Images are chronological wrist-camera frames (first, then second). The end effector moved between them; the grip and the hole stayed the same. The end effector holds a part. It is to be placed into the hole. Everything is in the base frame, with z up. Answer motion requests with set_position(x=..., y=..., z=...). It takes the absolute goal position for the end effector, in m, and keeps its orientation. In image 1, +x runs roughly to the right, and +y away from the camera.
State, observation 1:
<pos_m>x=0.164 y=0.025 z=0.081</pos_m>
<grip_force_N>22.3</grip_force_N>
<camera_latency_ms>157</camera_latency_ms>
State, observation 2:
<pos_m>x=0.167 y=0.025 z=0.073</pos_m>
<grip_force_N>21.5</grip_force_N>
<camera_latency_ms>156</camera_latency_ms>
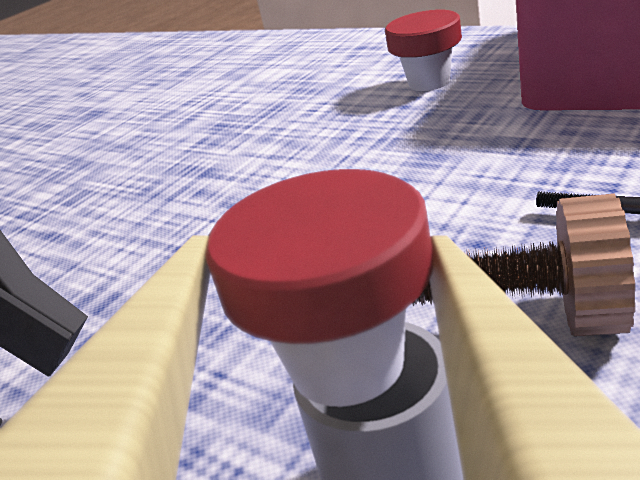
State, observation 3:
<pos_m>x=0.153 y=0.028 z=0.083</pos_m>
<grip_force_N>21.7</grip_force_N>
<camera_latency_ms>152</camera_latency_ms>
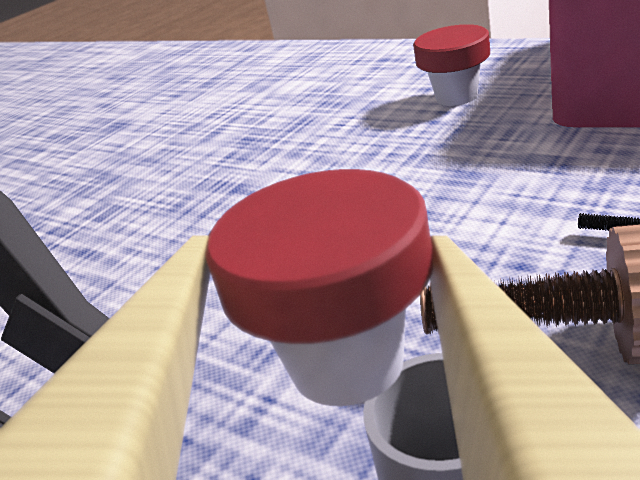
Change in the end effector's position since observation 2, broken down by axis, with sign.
x=-0.014 y=0.003 z=0.010
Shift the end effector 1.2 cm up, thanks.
set_position(x=0.153, y=0.028, z=0.095)
